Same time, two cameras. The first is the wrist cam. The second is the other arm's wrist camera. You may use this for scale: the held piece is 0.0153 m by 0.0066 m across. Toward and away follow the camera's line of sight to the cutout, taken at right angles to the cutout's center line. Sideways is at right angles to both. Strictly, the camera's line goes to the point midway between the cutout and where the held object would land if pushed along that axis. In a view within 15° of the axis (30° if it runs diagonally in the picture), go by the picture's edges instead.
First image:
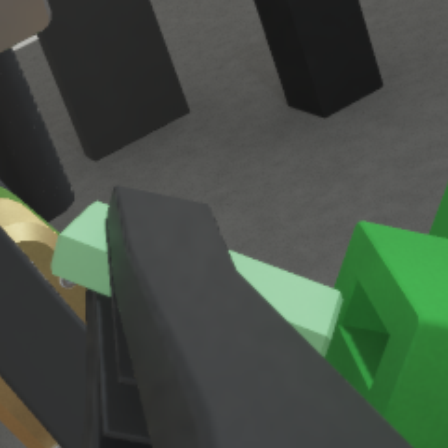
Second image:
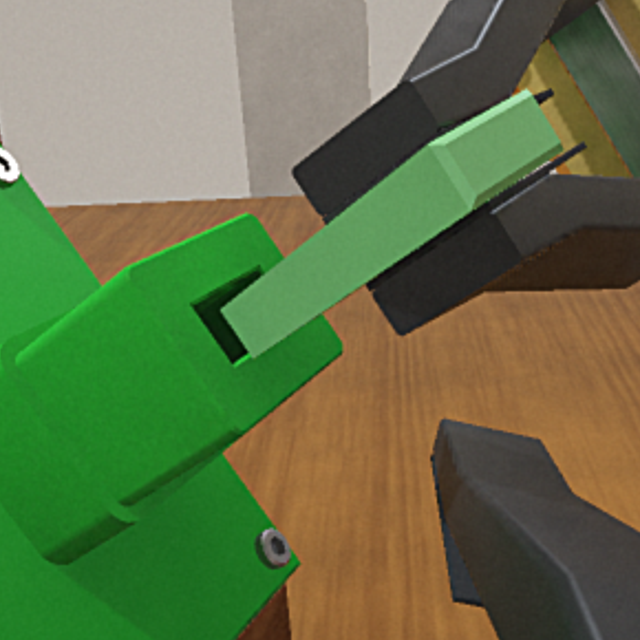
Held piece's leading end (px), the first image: [331, 334]
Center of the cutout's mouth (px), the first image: [362, 329]
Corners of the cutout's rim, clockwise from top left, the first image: [355, 278], [388, 336], [369, 385], [339, 323]
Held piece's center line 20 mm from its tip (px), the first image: [201, 284]
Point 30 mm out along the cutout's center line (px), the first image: [161, 290]
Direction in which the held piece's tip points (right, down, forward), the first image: [0.92, 0.32, -0.24]
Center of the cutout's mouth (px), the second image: [247, 313]
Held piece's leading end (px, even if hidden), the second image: [279, 307]
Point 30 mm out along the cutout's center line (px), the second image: [441, 175]
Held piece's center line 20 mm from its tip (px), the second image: [372, 240]
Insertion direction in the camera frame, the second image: [-0.76, 0.43, 0.49]
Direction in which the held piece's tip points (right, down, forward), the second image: [-0.57, 0.25, 0.78]
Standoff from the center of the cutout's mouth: 4.1 mm
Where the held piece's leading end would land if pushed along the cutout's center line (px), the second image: [255, 324]
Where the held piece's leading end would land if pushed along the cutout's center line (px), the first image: [358, 339]
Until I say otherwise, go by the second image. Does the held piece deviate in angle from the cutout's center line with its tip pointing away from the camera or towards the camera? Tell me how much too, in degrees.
22 deg away
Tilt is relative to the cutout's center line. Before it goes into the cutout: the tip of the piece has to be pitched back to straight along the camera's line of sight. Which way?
Toward the lens
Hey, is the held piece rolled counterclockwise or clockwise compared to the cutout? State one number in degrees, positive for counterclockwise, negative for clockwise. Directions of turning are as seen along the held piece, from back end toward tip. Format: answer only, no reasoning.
-1
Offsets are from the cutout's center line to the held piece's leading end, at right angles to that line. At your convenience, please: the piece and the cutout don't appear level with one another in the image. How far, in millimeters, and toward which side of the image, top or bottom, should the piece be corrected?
Toward the top, 1.6 mm
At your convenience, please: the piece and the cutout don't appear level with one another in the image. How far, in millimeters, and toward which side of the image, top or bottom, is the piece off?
Toward the bottom, 1.6 mm
